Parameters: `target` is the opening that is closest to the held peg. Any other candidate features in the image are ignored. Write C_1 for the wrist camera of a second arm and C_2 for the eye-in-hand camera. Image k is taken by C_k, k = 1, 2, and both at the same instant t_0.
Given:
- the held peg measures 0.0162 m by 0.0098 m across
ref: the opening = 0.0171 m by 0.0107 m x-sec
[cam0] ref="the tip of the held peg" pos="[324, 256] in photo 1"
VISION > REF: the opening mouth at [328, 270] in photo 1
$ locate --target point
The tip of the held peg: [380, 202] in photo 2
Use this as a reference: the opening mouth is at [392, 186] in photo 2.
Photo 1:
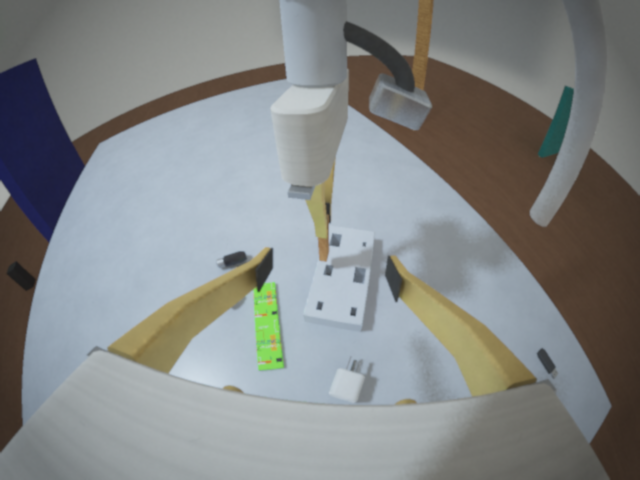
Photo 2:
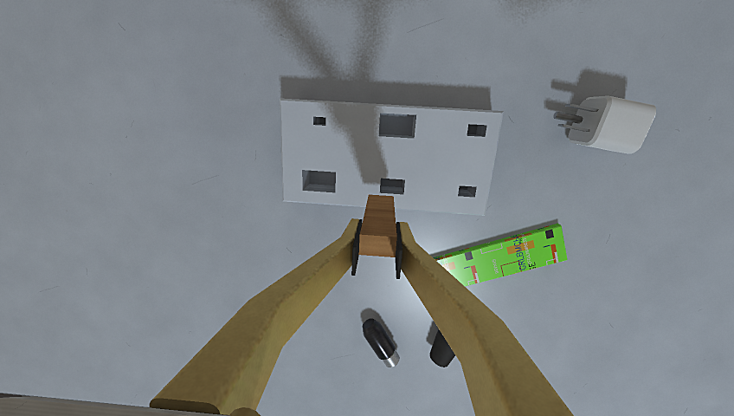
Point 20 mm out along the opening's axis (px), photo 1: [328, 261]
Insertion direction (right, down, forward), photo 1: [0.04, 0.63, 0.77]
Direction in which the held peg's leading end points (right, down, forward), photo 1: [0.04, 0.63, 0.77]
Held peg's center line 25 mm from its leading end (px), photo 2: [379, 214]
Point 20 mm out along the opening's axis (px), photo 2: [392, 193]
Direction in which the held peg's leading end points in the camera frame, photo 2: [0.06, -0.30, 0.95]
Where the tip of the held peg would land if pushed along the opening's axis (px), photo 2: [381, 194]
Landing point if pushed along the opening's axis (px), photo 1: [324, 264]
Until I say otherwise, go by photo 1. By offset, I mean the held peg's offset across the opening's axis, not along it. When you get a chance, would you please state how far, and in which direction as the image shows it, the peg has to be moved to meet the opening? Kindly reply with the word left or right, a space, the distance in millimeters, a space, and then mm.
right 4.8 mm
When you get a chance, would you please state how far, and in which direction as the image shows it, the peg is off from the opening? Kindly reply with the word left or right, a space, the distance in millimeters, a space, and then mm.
left 4.8 mm
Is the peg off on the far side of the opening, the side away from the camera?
Yes
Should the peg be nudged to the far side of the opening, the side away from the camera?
No
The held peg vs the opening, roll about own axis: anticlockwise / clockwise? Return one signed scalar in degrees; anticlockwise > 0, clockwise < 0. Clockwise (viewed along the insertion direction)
0
